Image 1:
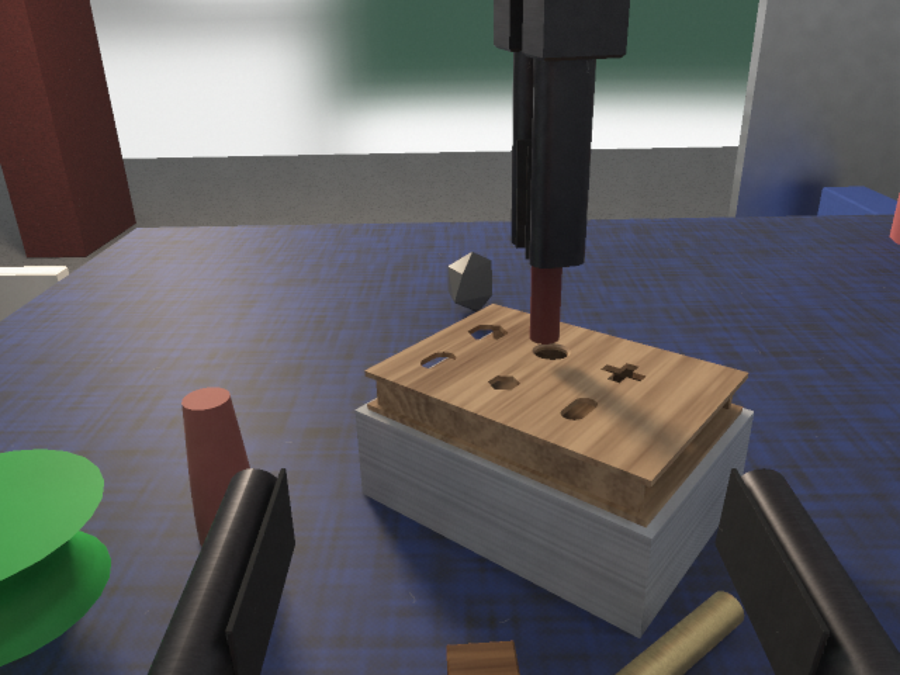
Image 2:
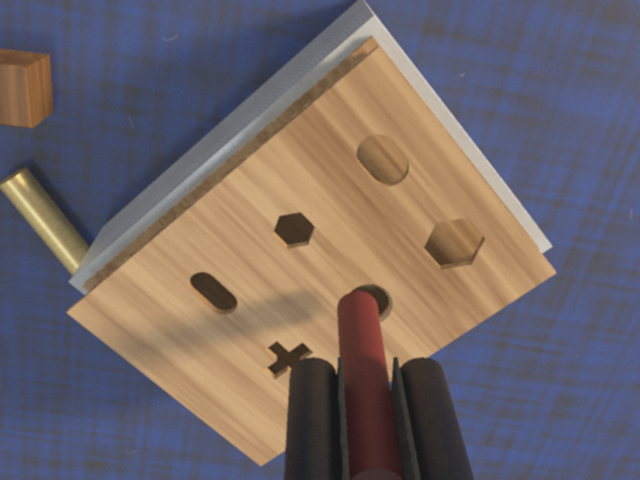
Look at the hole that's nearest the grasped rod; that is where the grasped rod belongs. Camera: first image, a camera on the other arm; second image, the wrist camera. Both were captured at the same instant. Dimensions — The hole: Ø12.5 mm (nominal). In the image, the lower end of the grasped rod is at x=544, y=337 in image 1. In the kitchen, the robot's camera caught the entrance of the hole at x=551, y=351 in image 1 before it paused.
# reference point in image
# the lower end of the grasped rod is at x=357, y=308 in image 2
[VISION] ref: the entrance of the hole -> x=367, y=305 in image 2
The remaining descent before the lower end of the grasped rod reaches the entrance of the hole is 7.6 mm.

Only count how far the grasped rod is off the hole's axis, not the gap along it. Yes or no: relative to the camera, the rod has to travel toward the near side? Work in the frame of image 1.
No
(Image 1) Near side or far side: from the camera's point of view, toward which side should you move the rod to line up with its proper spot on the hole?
Far side
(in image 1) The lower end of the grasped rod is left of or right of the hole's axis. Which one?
Left
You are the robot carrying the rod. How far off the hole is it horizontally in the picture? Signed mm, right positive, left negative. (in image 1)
-3 mm
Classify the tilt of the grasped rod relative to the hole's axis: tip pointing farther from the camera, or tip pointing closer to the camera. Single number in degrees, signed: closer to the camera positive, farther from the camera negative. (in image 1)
-1
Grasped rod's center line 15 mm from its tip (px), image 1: x=545, y=300
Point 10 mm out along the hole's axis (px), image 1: x=552, y=327
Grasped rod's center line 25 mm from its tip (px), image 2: x=363, y=367
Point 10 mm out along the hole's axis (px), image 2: x=370, y=326
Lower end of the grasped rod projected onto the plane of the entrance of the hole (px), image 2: x=355, y=293
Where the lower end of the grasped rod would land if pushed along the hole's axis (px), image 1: x=543, y=356
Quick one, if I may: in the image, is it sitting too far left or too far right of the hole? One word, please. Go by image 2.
left
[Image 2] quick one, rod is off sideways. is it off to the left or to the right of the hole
to the left
